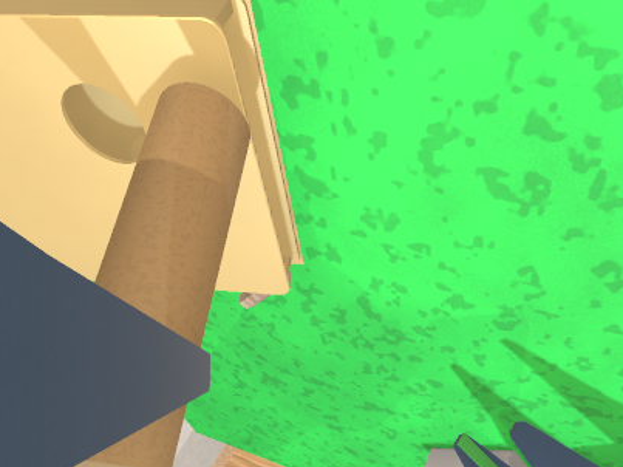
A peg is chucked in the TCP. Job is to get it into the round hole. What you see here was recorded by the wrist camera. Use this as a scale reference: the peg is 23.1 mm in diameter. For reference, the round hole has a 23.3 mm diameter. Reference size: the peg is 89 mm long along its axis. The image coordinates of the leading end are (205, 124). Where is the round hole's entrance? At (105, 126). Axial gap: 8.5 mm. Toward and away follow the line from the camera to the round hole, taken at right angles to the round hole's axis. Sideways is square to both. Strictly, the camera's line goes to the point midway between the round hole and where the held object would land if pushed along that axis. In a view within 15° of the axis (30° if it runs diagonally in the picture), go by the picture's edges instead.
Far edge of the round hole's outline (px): (91, 150)
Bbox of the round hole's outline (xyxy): [61, 83, 147, 163]
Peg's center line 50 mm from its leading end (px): (157, 291)
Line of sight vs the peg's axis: 46°
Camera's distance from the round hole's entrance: 16.7 cm
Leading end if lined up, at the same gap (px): (92, 143)
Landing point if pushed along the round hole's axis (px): (215, 107)
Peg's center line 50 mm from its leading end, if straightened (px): (127, 260)

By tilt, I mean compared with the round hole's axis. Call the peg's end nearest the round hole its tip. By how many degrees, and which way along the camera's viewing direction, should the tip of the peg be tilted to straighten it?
6° away from the camera

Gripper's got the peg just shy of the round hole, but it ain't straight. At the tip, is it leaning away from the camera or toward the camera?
Toward

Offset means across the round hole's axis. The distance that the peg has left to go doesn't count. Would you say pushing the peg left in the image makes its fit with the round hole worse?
No

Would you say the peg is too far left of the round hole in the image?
No

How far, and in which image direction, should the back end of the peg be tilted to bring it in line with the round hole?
10° to the left

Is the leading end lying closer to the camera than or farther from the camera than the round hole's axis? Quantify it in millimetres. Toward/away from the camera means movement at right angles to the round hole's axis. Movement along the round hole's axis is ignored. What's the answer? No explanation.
Closer, 31.1 mm

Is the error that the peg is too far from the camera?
No
